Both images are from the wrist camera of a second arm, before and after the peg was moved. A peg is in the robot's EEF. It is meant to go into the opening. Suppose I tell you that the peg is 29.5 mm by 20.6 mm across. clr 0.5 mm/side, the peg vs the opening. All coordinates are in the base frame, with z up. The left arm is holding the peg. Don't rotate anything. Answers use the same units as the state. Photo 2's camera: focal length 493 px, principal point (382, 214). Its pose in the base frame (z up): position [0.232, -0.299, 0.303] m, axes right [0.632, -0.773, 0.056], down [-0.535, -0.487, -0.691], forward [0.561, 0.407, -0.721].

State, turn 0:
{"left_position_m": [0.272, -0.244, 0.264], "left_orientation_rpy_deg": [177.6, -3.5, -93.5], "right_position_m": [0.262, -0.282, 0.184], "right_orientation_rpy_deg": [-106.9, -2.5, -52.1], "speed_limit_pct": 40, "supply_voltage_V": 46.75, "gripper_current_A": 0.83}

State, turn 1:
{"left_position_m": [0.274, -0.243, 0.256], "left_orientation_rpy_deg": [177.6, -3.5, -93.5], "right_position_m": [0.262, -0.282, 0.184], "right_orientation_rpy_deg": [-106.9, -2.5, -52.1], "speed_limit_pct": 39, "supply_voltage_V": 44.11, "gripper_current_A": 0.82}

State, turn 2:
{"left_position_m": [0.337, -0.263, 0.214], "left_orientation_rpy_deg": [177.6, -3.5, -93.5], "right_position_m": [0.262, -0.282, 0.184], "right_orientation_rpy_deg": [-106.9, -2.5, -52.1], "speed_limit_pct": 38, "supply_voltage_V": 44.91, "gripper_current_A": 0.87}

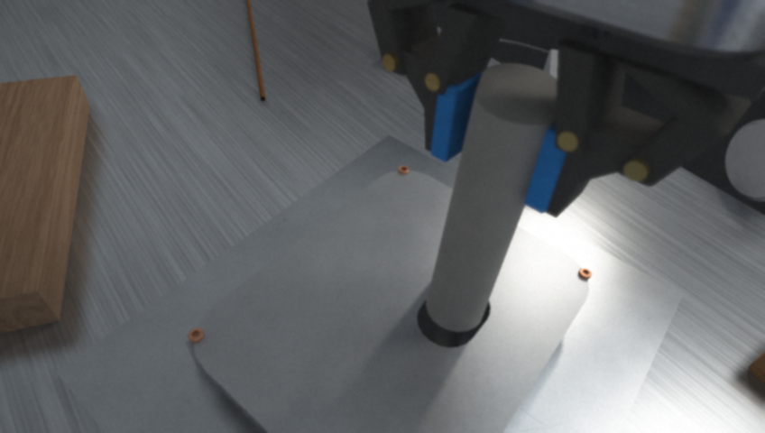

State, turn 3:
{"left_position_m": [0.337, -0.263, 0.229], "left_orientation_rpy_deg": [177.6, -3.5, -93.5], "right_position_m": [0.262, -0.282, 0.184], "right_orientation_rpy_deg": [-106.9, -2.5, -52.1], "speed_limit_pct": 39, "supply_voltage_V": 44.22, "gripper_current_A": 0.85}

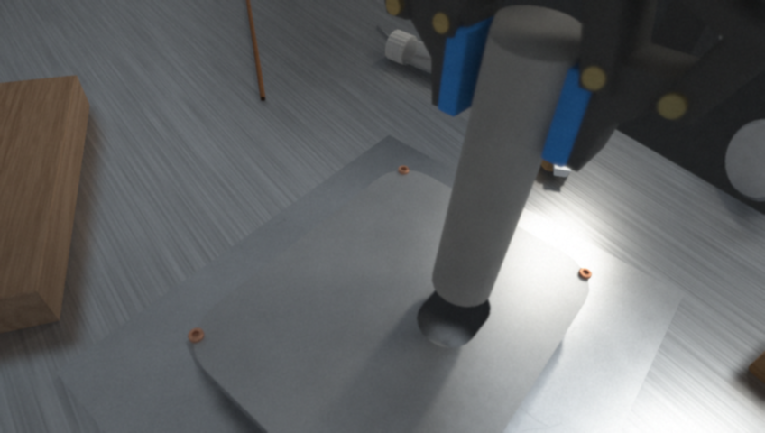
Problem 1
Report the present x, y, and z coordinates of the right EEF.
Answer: [0.262, -0.282, 0.184]

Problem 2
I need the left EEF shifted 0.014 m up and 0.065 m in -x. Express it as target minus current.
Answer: [-0.065, 0.000, 0.014]

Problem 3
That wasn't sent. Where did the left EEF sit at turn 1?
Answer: [0.274, -0.243, 0.256]

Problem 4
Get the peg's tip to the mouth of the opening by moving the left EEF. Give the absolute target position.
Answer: [0.332, -0.265, 0.212]
